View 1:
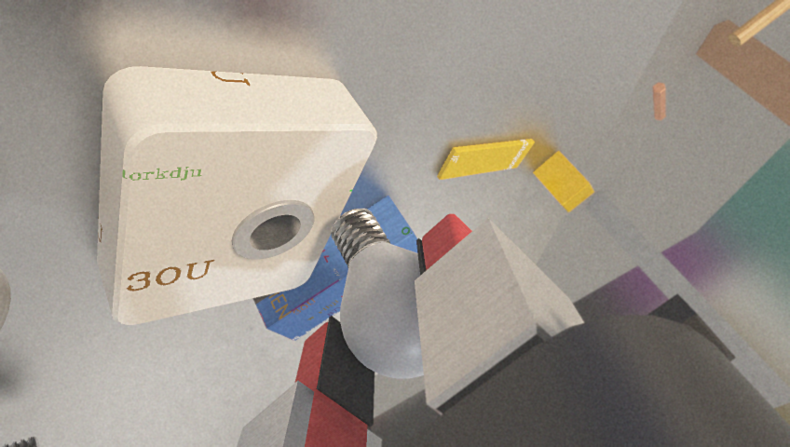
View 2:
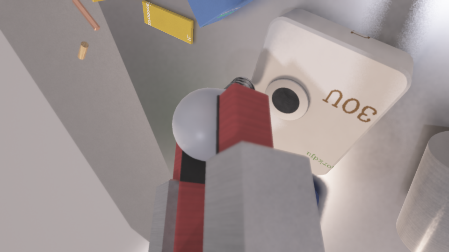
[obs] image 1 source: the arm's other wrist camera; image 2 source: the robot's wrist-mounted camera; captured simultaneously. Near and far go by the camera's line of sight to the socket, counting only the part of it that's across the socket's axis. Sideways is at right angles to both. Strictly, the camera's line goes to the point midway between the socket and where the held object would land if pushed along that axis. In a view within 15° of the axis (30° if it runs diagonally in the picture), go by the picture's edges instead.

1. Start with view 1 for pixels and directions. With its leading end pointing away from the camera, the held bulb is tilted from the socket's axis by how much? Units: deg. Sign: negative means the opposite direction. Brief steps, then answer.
If it were straight, the held bulb would be seen about 60° from end-on
It's seen about 54° from end-on
Its rear end leans 60 - 54 = 6° toward the camera, so its leading end points away from the camera
Answer: +6

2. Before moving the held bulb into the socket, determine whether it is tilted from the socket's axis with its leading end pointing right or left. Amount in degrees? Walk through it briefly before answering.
Leading end at (351, 224)
30 mm back along its center line: (389, 290)
If it were straight, that would be at (393, 292)
The difference has a component of 2.8 px left
At about 3.11 px/mm, that's 2.8 / 3.11 = 0.9 mm
Its rear end leans asin(0.9 / 30) = 2° that way, so its leading end points right
Answer: right, 2°

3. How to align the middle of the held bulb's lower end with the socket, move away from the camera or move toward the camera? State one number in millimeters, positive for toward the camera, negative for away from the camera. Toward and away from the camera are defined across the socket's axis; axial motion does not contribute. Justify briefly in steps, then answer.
View 1: leading end at (351, 224), socket at (275, 232)
View 2: leading end at (244, 87), socket at (285, 100)
Let g be the gap along the axis, d the offset away from view 1's camera, and s the offset to the right in view 1
s ≈ 23.7 mm
In view 1 it looks 8.8 mm out along the axis: 0.83 g + 0.55 d - 0.05 s = 8.8
In view 2 it looks 10.1 mm out along the axis: 0.58 g - 0.54 d + 0.61 s = 10.1
Solving: g = 3.9 mm, d = 12.3 mm
Answer: +12.3

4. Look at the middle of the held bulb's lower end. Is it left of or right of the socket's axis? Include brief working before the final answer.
Leading end at (351, 224), socket at (275, 232)
Gap along the axis ≈ 3.9 mm
Pushed straight in, it lands at (346, 216)
Its miss has a component of 70.2 px right
Scale that way ≈ 2.97 px/mm
Offset = 70.2 / 2.97 = 23.6 mm
Answer: right

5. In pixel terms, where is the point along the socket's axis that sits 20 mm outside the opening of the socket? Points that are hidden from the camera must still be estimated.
(300, 281)

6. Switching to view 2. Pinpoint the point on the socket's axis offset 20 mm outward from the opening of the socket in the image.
(270, 117)

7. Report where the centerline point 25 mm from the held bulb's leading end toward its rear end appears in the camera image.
(223, 109)

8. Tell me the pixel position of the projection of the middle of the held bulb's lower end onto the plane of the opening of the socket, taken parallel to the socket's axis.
(247, 85)
